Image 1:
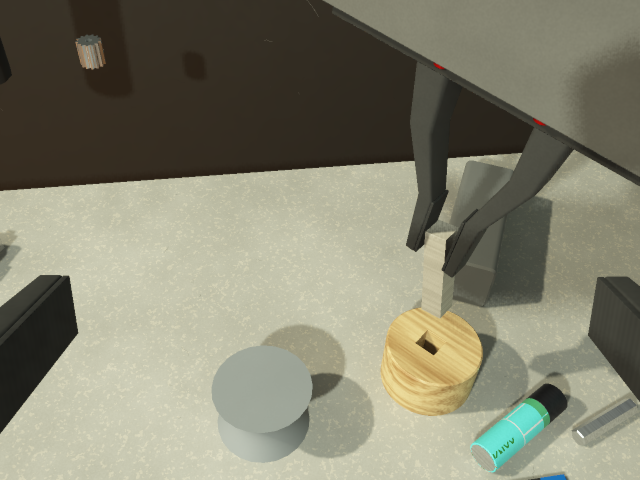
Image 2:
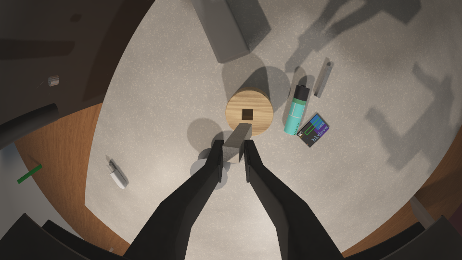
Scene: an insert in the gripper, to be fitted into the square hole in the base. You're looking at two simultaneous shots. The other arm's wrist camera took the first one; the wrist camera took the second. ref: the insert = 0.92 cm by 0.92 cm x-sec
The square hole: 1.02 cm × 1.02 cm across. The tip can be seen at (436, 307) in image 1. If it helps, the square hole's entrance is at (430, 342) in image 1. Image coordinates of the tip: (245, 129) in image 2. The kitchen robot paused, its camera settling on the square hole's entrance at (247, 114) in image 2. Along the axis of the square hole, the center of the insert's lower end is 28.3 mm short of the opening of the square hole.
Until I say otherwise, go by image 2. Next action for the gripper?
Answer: Tilt the insert's tail end 8° right, pivoting on its tip. Move the insert 3.7 mm to the near side. Then slide it straight in.
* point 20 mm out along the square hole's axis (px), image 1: (438, 314)
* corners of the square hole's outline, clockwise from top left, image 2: (241, 108), (253, 109), (252, 120), (241, 119)
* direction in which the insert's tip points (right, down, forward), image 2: [0.27, -0.33, 0.90]
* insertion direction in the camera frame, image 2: [0.13, -0.34, 0.93]
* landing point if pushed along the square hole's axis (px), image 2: (247, 118)
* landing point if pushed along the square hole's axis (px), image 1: (426, 347)
